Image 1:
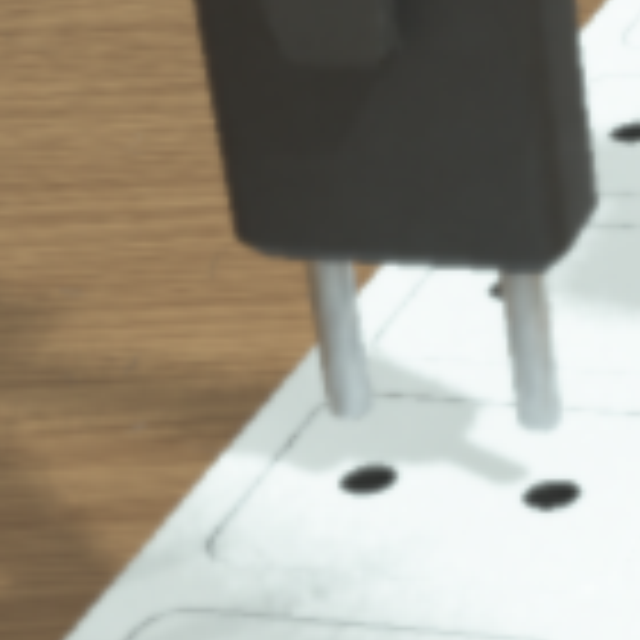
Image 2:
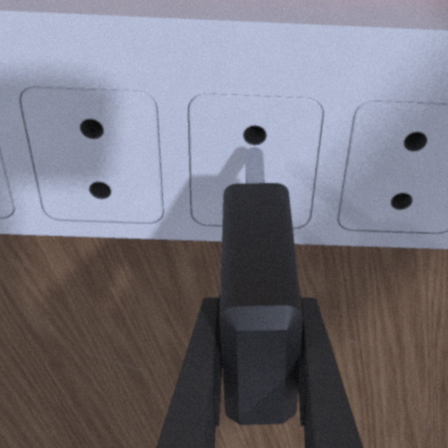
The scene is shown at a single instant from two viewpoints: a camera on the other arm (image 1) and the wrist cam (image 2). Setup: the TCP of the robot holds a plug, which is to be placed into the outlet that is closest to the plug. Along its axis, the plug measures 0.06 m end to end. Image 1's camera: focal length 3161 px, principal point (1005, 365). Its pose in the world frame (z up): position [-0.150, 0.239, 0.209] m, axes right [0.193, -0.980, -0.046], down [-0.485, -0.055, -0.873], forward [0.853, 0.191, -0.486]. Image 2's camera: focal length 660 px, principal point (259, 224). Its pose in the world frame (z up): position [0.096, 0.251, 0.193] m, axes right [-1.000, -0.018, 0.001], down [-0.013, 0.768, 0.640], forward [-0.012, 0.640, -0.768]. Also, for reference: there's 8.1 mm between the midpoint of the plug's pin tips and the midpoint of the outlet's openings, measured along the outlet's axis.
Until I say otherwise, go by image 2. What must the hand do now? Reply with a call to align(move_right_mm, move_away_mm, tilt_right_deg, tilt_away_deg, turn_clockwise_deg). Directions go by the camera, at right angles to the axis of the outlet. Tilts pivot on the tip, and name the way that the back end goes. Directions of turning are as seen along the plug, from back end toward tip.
align(-0.3, -0.2, -2, 1, 3)
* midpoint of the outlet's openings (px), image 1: (459, 487)
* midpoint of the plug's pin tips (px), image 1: (445, 417)
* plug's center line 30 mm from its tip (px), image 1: (405, 136)
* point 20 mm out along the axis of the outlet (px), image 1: (432, 305)
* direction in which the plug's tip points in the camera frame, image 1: [0.03, 0.86, 0.51]
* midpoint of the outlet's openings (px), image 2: (253, 166)
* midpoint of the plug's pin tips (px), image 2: (254, 185)
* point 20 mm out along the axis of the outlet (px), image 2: (252, 215)
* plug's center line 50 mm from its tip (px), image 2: (260, 338)
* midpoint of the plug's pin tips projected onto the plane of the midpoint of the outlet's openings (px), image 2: (254, 167)
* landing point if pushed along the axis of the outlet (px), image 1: (456, 489)
